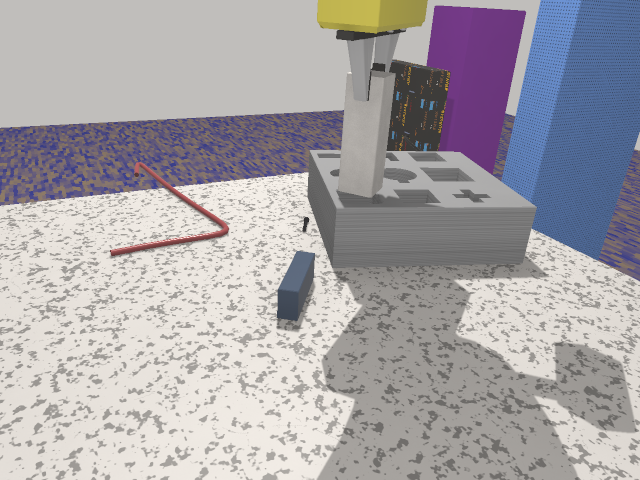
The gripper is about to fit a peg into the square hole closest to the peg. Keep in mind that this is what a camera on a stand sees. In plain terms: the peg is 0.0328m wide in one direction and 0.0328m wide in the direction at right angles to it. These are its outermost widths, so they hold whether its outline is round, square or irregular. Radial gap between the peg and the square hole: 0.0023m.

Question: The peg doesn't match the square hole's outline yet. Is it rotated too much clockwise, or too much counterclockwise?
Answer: It's rotated too much clockwise.

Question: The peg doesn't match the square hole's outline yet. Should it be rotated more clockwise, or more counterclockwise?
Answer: It should be rotated more counterclockwise.

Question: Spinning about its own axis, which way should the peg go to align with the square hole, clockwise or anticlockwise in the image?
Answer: It should go anticlockwise.
